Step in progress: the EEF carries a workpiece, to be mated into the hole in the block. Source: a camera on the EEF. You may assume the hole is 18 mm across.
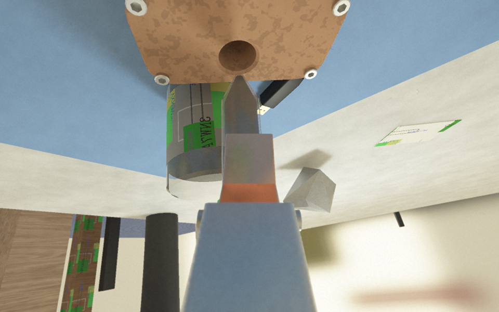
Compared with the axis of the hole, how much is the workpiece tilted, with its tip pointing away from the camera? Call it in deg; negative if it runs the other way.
0.4
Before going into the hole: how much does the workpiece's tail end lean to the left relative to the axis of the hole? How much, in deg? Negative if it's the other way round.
5.0
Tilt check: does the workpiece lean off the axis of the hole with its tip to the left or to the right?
right
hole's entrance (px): [237, 58]
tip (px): [239, 76]
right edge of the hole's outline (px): [256, 55]
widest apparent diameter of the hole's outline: 38 px
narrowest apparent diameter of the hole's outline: 30 px
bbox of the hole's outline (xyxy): [218, 42, 256, 73]
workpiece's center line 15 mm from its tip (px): [240, 102]
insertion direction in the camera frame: [-0.14, -0.90, 0.41]
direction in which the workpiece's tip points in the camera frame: [-0.06, -0.91, 0.41]
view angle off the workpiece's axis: 46.7°
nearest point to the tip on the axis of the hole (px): [240, 73]
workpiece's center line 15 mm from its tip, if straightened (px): [243, 102]
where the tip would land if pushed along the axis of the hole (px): [236, 62]
